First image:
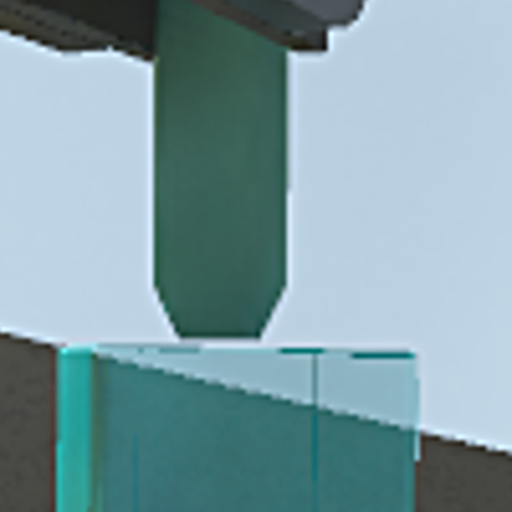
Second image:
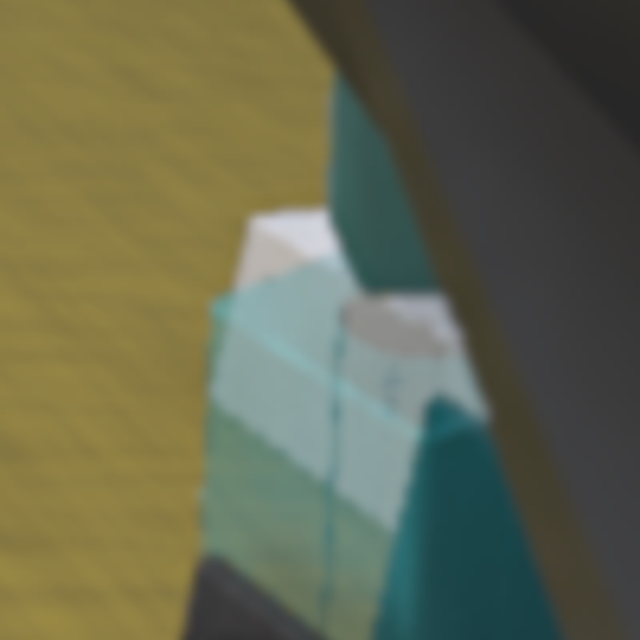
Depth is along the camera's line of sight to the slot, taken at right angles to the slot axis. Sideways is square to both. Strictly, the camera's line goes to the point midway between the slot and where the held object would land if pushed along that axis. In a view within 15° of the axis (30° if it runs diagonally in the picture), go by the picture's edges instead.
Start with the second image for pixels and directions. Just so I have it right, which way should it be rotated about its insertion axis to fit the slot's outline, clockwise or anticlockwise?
Anticlockwise

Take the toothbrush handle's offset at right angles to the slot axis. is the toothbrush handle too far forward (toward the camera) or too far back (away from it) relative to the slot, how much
too far back, 1 mm

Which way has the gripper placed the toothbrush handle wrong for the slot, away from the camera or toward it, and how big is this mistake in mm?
Away from the camera, 1 mm.

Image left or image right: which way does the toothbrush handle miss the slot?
Image left

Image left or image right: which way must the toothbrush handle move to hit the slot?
Image right
